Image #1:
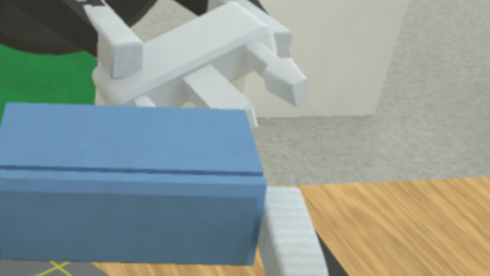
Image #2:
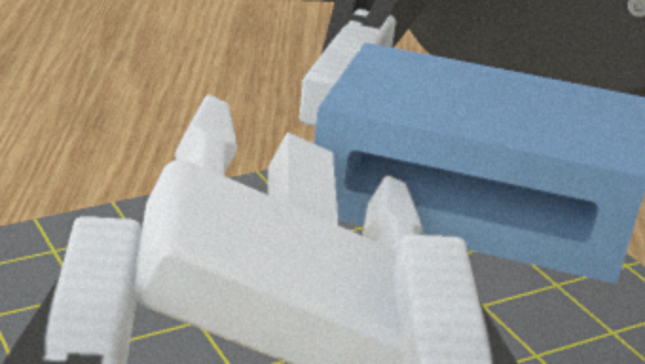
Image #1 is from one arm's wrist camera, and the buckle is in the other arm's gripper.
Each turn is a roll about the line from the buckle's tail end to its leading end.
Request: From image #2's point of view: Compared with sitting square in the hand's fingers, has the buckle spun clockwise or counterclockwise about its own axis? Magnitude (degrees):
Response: clockwise, 23°

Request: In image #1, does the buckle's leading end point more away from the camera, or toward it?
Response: toward

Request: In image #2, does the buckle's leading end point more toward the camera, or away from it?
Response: away

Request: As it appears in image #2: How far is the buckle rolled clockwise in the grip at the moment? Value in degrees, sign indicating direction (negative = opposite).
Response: 23
